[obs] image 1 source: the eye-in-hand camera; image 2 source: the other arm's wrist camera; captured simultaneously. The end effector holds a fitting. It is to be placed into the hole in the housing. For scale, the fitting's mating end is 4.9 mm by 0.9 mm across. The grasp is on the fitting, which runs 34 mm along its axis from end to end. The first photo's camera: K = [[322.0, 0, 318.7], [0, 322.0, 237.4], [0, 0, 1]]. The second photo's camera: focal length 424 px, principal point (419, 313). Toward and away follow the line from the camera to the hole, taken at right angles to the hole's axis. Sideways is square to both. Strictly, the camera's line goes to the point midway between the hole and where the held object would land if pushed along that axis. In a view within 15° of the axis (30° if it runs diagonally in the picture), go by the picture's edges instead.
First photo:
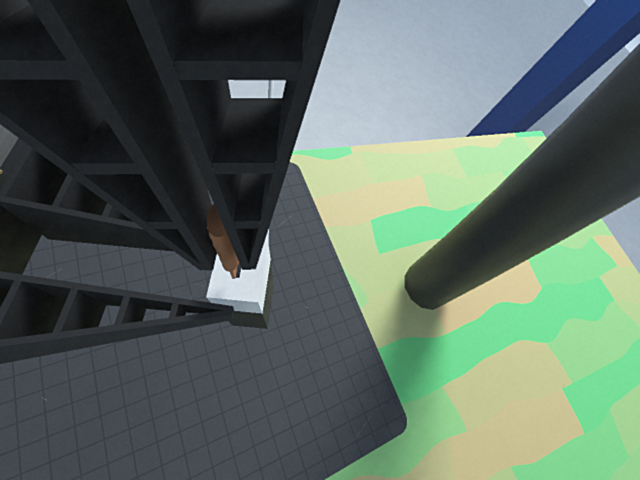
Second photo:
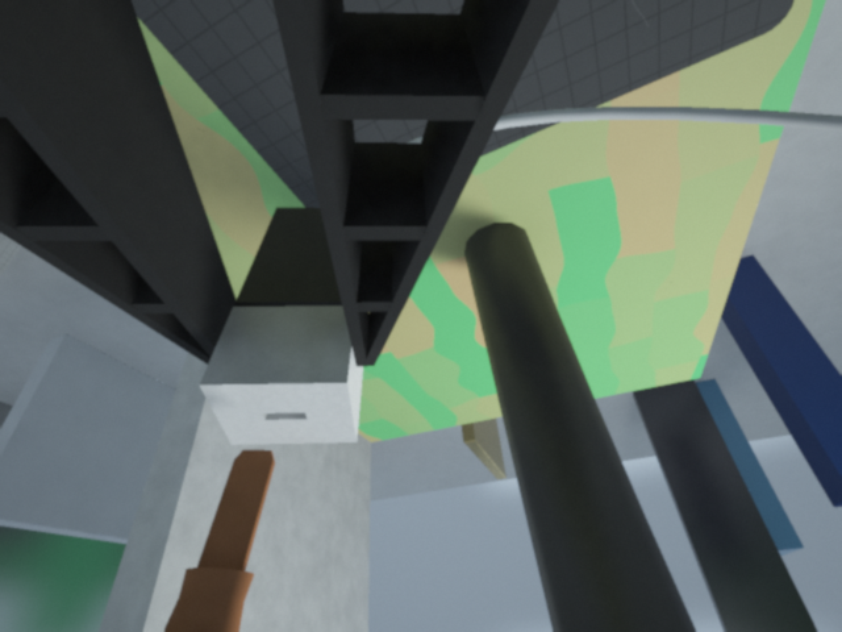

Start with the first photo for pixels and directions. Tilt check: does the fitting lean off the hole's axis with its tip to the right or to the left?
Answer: Left
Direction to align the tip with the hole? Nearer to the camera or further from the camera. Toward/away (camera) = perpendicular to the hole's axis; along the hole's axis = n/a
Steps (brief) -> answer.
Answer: The first photo: tip at (235, 270), hole at (238, 268)
The second photo: tip at (258, 450), hole at (285, 416)
Let g be the gap along the axis, d the offset away from the first photo's camera, and s the offset to the right in the first photo
s ≈ -1.1 mm
In the first photo it looks -0.3 mm out along the axis: 0.36 g + 0.93 d + 0.01 s = -0.3
In the second photo it looks 4.6 mm out along the axis: 0.84 g - 0.41 d + 0.34 s = 4.6
Solving: g = 4.9 mm, d = -2.2 mm
So: Further
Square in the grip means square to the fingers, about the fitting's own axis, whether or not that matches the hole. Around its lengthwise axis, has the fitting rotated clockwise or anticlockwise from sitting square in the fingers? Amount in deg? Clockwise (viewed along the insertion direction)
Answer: 2° clockwise
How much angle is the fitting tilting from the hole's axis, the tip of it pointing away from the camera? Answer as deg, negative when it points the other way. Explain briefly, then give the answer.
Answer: If it were straight, the fitting would be seen about 21° from end-on
It's seen about 15° from end-on
Its tail end leans 21 - 15 = 6° nearer to the camera, so its tip points further from the camera
So: 6
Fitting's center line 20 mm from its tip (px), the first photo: (228, 246)
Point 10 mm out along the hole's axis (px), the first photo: (233, 254)
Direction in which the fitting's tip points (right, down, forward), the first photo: [-0.17, 0.34, 0.92]
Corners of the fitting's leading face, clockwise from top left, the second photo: (243, 449), (271, 450), (272, 452), (245, 451)
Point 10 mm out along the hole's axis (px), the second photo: (267, 491)
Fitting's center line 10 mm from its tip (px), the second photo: (230, 539)
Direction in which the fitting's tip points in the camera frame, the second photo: [0.04, -0.74, 0.67]
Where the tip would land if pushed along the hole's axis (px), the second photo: (267, 417)
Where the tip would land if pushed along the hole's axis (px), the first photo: (237, 276)
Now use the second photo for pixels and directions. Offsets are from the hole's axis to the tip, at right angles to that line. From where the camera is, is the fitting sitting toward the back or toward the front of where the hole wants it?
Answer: back
